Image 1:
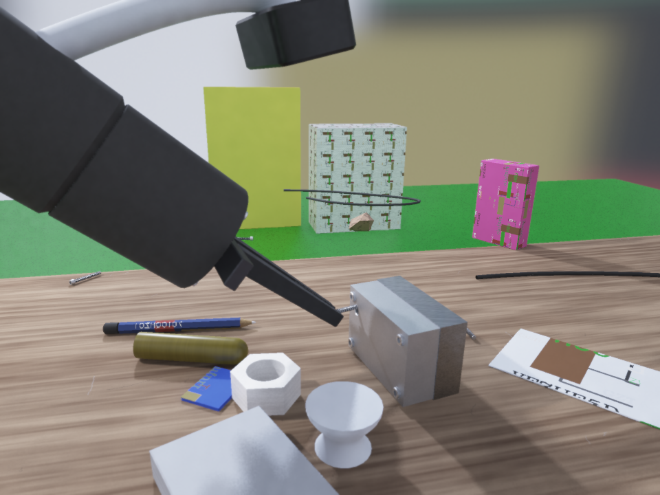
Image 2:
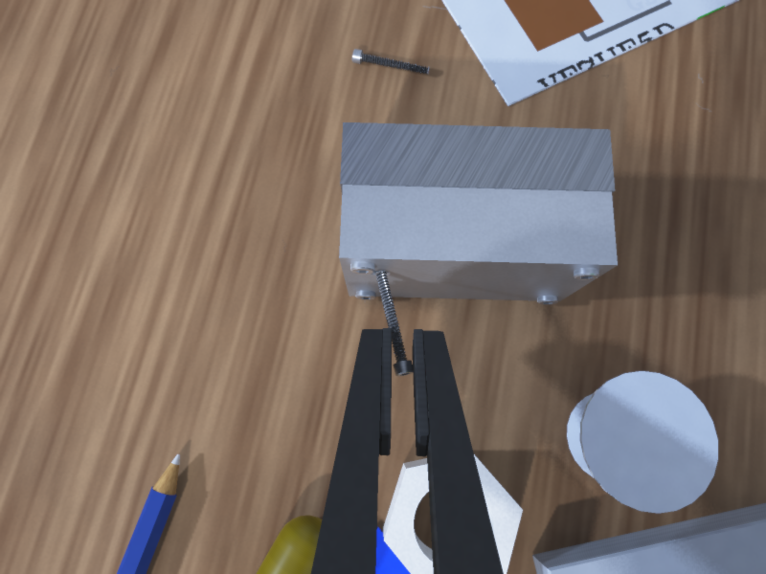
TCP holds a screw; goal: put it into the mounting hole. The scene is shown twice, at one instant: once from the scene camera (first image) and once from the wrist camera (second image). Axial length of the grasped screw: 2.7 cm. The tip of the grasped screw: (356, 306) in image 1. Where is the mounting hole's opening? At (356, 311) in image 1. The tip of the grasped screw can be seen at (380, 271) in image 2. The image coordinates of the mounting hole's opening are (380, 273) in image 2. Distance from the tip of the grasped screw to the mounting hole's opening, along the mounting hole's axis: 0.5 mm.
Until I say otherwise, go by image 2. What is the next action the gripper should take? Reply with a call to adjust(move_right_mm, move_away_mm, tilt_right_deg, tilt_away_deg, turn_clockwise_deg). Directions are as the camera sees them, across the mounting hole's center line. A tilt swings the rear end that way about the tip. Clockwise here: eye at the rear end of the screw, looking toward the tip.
adjust(-0.1, 3.1, -14, 5, 0)

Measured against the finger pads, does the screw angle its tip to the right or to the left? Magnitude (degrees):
14° left

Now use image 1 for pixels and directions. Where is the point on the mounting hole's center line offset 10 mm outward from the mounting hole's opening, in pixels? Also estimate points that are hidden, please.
(341, 314)

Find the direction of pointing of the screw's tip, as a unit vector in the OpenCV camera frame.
[0.79, -0.11, 0.60]

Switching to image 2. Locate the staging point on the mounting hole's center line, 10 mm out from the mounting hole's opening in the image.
(379, 310)

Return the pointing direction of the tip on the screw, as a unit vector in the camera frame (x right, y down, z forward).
[-0.22, -0.92, 0.31]

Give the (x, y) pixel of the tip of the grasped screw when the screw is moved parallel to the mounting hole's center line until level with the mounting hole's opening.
(380, 270)

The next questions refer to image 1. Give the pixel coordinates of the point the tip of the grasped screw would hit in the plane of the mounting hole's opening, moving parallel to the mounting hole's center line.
(356, 306)

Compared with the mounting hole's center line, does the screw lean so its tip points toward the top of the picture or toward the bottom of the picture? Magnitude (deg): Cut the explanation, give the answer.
3° up

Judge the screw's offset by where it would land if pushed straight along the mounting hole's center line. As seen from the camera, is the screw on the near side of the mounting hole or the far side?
near

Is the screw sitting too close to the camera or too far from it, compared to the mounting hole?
Too close
